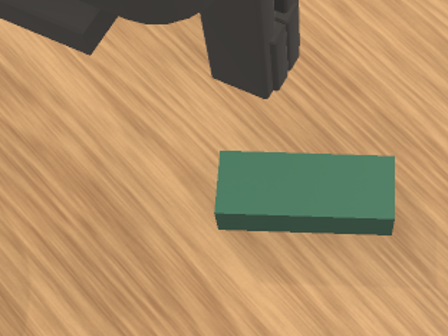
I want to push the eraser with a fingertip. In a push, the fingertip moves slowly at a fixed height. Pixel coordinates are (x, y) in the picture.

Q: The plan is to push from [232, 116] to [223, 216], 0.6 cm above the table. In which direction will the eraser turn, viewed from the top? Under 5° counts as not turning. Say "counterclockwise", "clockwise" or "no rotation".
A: counterclockwise
